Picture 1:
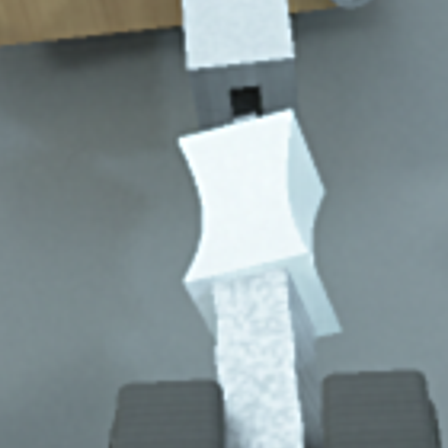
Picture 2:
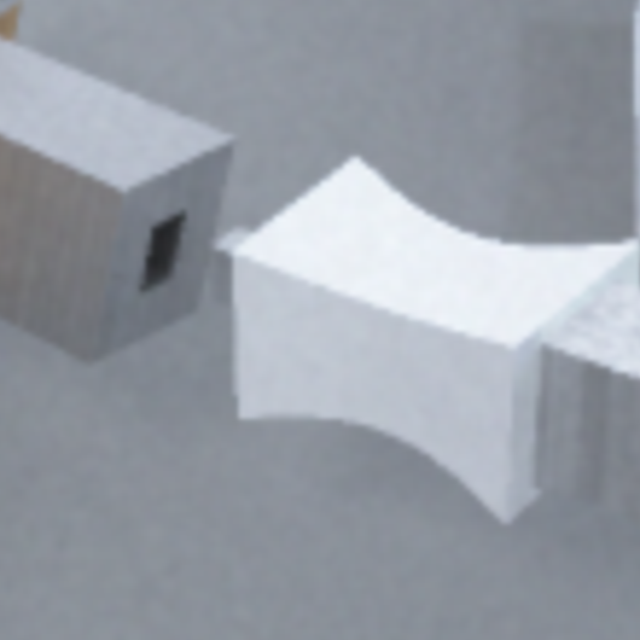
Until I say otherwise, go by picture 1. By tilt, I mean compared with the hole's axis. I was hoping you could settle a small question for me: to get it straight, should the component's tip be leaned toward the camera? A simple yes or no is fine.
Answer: Yes

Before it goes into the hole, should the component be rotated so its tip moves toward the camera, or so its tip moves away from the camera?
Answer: It should be rotated so its tip moves toward the camera.

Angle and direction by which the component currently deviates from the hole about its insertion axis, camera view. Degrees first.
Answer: 11.5° counterclockwise

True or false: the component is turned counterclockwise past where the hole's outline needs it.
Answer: True

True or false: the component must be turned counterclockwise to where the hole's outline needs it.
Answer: False

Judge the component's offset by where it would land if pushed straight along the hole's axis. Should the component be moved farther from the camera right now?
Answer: Yes

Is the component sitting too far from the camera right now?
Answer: No
